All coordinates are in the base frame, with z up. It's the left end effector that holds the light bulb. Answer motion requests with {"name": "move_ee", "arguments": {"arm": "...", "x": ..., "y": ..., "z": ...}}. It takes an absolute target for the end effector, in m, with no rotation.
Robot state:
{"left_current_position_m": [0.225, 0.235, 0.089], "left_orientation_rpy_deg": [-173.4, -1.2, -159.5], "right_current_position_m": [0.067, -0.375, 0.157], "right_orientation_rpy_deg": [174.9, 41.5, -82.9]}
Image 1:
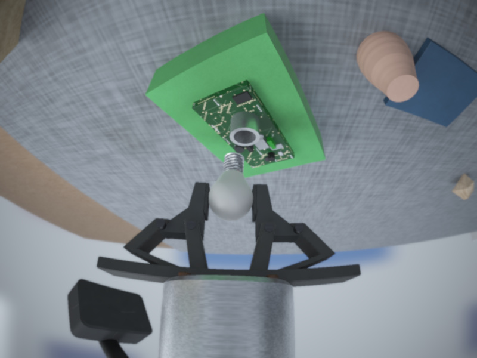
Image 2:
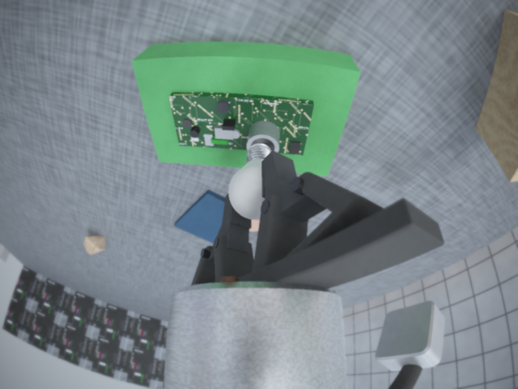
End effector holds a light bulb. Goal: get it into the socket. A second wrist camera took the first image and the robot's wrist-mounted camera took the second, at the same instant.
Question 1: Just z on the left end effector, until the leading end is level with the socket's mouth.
{"name": "move_ee", "arguments": {"arm": "left", "x": 0.225, "y": 0.235, "z": 0.077}}
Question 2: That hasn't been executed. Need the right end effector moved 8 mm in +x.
{"name": "move_ee", "arguments": {"arm": "right", "x": 0.075, "y": -0.375, "z": 0.157}}
